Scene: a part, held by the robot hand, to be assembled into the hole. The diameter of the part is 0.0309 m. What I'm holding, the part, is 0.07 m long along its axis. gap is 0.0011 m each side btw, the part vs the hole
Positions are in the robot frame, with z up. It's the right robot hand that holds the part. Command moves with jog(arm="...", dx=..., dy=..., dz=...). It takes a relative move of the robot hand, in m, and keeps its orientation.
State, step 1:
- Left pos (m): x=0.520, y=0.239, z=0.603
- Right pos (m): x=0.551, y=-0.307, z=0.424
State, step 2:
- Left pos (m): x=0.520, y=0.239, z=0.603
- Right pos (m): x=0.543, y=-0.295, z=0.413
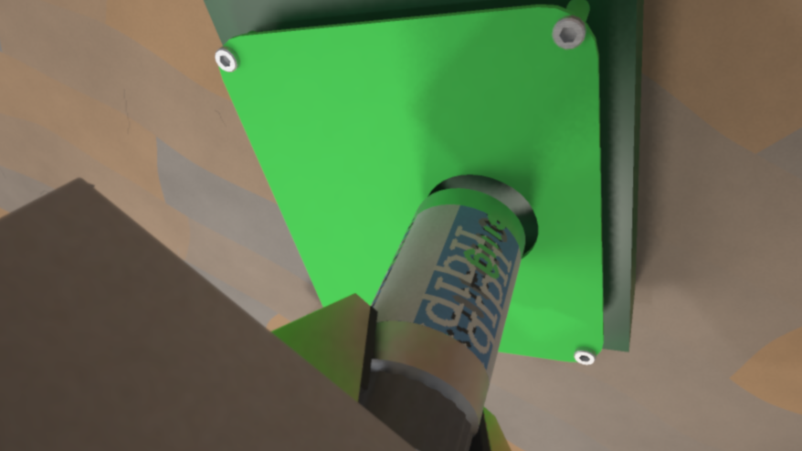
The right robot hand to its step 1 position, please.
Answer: jog(arm="right", dx=0.008, dy=-0.012, dz=0.011)

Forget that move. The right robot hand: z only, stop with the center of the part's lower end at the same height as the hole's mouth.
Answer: jog(arm="right", dx=0.000, dy=0.000, dz=-0.005)
